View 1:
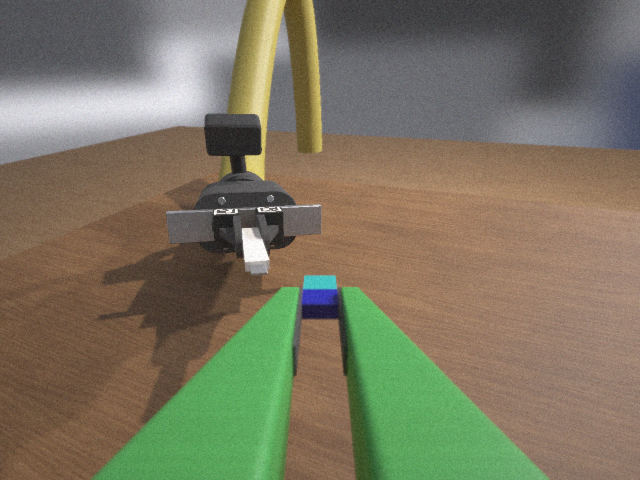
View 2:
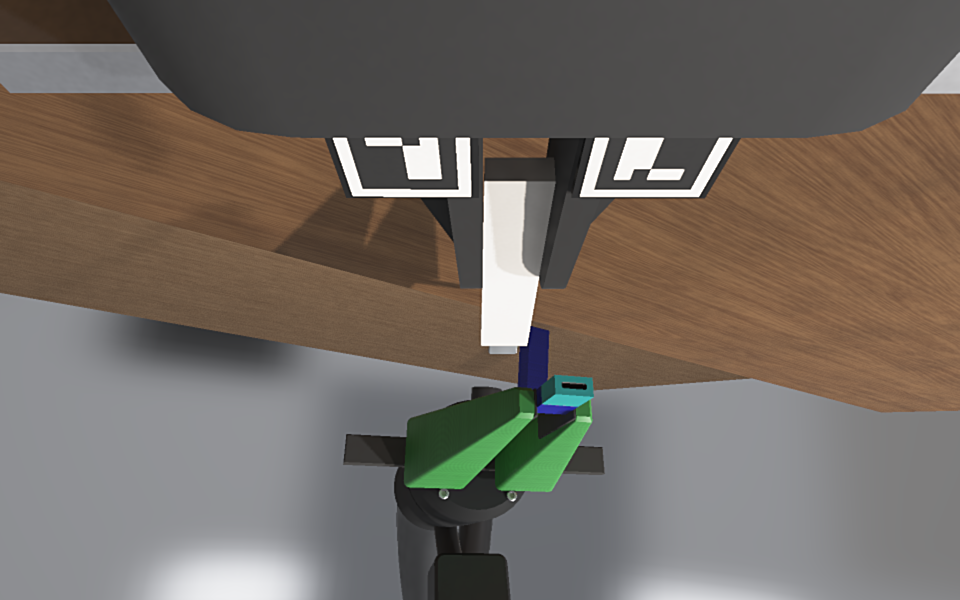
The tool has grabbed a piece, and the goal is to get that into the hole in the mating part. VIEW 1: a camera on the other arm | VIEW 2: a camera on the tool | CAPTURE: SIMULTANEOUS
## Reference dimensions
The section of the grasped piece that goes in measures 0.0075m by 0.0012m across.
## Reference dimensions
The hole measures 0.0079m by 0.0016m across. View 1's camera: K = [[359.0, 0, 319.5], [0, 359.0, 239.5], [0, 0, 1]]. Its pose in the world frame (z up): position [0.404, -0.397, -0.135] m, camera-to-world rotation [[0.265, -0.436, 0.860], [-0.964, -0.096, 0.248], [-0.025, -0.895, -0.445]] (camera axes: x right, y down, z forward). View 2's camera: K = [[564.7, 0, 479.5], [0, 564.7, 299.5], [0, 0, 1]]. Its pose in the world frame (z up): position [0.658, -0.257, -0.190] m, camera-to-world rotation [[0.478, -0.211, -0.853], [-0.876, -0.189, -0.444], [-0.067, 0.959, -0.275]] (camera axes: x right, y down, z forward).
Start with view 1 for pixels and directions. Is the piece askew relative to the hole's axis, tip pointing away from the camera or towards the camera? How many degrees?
4 deg towards
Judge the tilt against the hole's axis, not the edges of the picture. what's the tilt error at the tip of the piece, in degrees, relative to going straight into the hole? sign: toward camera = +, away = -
+4°
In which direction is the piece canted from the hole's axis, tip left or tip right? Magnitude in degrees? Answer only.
13 deg right
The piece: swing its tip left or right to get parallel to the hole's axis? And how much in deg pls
13 deg left
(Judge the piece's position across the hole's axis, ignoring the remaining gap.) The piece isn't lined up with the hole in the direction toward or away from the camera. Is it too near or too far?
Too far
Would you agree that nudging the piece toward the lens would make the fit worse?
No
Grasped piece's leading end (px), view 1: (259, 274)
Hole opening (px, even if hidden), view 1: (319, 282)
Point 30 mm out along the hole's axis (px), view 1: (319, 256)
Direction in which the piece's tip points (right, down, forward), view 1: [0.24, 0.27, -0.93]
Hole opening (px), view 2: (574, 385)
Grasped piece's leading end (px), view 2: (502, 351)
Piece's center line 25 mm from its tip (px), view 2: (506, 314)
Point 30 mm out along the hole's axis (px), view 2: (618, 354)
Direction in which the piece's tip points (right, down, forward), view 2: [0.00, 0.43, 0.90]
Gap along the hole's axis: 15.9 mm
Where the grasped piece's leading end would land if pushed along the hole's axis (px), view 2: (488, 369)
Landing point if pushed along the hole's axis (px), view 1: (253, 289)
